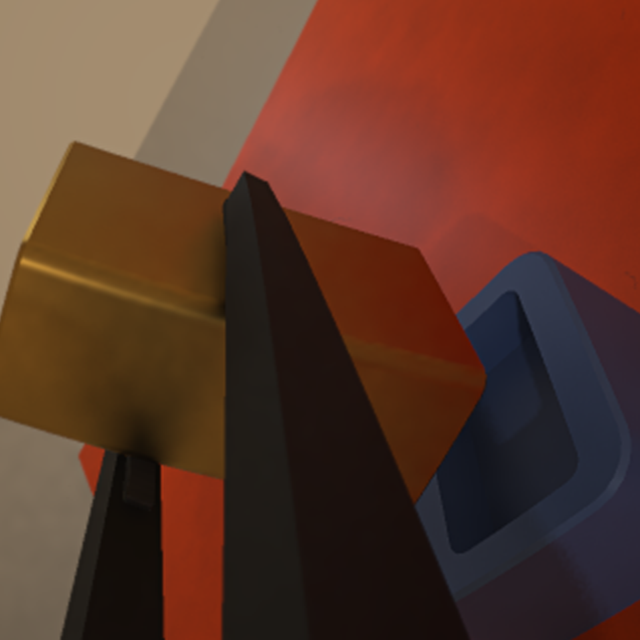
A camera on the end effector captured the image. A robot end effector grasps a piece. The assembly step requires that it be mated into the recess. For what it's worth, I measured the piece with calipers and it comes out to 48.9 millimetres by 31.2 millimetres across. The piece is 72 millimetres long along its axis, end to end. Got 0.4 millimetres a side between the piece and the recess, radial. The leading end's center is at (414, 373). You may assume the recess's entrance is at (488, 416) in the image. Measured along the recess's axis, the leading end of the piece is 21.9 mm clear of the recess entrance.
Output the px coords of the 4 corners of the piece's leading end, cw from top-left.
(418, 248), (490, 381), (406, 519), (360, 366)

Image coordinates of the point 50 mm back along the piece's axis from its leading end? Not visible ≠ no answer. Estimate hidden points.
(151, 301)

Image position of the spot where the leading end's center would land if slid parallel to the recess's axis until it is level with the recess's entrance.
(495, 410)

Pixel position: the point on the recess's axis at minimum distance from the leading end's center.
(407, 379)

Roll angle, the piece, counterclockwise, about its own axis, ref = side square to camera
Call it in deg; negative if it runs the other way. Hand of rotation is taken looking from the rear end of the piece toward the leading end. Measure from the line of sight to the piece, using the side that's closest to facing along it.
-29.3

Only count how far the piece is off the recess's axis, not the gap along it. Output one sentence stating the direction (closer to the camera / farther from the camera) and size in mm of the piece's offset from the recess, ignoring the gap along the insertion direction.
The piece is 1.1 mm closer to the camera.

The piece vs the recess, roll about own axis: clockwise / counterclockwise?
counterclockwise

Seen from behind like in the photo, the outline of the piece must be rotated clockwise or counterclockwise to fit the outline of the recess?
clockwise

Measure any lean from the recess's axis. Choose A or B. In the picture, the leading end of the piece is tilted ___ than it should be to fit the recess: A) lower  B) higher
B

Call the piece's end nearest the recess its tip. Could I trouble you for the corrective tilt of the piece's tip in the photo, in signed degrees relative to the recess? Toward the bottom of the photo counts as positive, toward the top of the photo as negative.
+10.4°

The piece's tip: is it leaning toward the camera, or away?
toward
